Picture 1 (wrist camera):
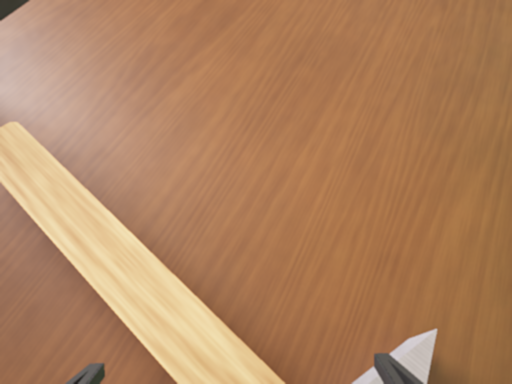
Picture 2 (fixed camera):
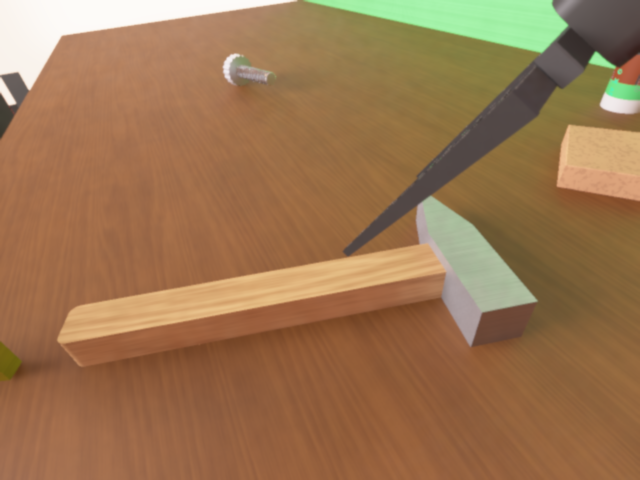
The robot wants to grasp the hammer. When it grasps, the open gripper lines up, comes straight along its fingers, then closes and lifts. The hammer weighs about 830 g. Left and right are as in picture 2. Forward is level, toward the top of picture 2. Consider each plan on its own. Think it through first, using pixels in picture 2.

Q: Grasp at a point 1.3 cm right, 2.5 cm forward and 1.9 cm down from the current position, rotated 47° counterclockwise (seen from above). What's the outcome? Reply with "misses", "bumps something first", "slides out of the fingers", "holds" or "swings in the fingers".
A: Open fingertips: (381, 180) and (425, 249)
Their height above the table: 4.3 cm
Way in: clear.
Between the pads: nothing. They close 1.8 cm to the side of it.
Answer: misses

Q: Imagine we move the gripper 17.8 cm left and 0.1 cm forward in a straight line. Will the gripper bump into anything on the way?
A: Path of the gripper's tip: (387, 210) to (94, 226)
Height above the table: 6.2 cm to 6.2 cm
Nothing is in the way.
Answer: No
